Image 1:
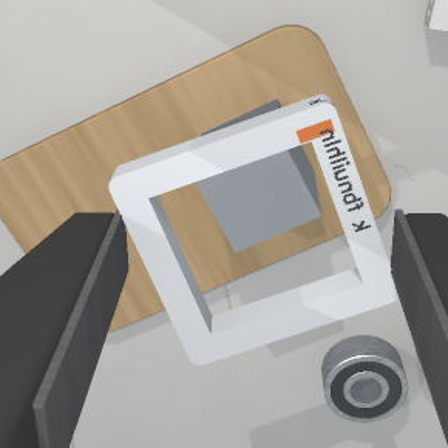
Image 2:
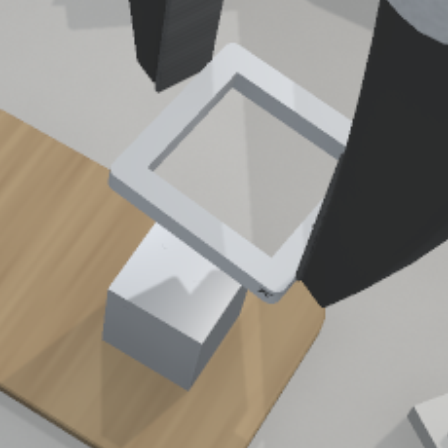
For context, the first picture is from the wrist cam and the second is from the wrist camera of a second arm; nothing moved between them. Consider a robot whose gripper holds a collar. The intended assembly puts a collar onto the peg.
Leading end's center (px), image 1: [257, 226]
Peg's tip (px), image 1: [256, 195]
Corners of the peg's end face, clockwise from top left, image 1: [190, 175], [279, 134], [321, 215], [235, 252]
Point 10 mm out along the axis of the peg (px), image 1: [256, 219]
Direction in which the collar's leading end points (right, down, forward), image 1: [-0.03, -0.28, 0.96]
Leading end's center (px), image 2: [248, 176]
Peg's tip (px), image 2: [182, 275]
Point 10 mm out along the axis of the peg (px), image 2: [188, 250]
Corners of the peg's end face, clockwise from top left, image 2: [164, 210], [256, 262], [202, 344], [107, 288]
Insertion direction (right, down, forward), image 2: [0.03, 0.47, 0.88]
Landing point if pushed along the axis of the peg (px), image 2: [226, 255]
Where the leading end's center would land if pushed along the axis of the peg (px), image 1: [259, 153]

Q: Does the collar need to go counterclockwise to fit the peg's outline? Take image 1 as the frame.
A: Yes

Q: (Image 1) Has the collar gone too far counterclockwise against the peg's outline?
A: No

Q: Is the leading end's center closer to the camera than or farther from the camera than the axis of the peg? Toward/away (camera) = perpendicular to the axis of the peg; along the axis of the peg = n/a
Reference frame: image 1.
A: Closer

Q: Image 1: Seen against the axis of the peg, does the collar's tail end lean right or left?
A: Right

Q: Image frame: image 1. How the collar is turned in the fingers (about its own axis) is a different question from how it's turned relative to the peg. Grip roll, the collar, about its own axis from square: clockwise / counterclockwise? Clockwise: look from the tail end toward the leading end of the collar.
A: Counterclockwise

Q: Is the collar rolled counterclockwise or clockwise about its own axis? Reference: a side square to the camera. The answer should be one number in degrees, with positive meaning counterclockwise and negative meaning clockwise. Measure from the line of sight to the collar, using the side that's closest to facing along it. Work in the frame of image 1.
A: 16.7

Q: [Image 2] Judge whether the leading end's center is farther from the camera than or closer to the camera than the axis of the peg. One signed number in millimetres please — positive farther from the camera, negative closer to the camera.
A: 6.5

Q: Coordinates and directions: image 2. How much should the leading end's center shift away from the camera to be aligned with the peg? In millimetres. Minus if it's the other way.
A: -6.5
